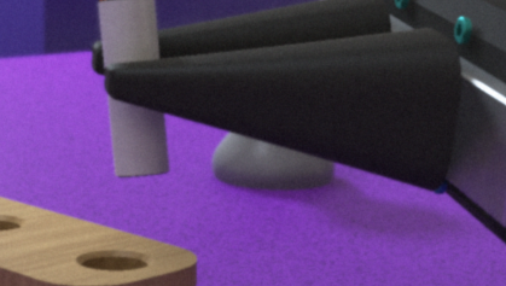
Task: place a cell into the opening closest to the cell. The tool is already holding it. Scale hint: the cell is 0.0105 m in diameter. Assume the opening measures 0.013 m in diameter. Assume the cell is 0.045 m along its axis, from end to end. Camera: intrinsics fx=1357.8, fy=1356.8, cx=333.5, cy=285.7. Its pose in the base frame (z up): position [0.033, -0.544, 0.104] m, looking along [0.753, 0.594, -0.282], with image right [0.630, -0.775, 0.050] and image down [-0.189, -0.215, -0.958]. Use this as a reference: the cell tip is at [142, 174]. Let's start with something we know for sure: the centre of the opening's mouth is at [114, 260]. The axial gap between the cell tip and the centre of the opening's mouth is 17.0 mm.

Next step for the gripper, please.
Tilt the cell's upper end 6 deg to the right and 9 deg nearer to the camera, pivoting on its tip. Move the cell 5.3 mm to the left. Then guide it straight in.

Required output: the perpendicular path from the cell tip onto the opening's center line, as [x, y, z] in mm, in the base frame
[-4.3, 3.2, 0.0]

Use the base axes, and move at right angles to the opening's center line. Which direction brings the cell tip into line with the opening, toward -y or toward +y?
+y

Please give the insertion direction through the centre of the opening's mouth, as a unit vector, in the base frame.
[0.00, 0.00, -1.00]

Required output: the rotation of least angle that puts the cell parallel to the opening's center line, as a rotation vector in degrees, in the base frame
[10, -2, 0]
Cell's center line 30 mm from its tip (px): [127, 16]
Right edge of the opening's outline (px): [148, 260]
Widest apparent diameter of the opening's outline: 67 px
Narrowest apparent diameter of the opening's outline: 18 px
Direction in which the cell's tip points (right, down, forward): [0.07, 0.99, 0.15]
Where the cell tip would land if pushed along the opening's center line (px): [142, 259]
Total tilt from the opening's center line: 11 deg
